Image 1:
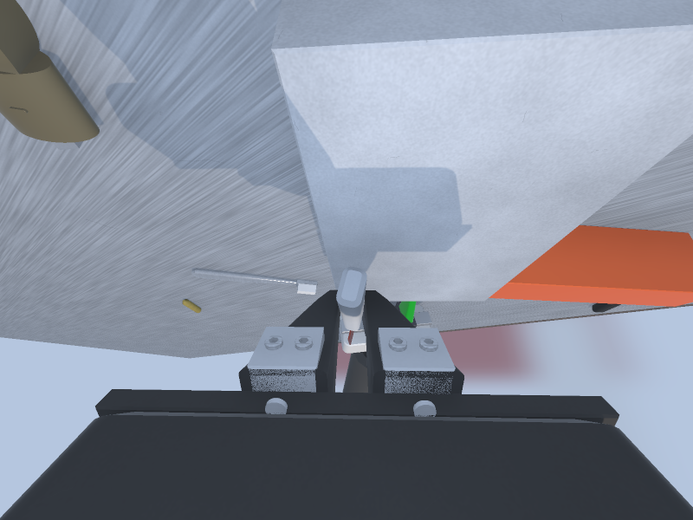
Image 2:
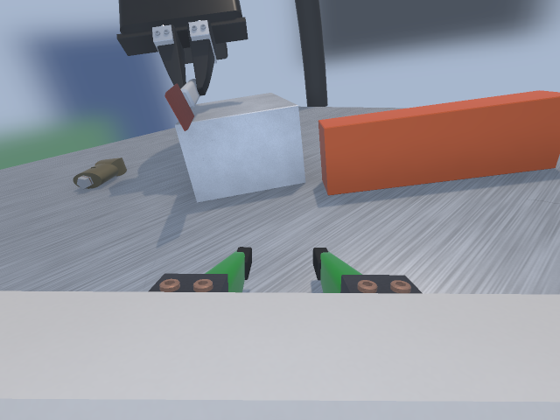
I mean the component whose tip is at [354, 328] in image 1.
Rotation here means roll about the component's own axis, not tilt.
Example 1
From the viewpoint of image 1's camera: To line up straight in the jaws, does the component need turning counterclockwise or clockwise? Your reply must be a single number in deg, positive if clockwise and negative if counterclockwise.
-14
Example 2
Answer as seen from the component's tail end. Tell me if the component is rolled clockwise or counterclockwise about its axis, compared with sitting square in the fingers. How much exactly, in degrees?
14 degrees clockwise
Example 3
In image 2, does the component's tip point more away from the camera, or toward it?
Toward
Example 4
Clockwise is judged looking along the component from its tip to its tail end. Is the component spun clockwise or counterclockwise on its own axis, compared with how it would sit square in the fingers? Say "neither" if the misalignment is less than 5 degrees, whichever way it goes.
Counterclockwise
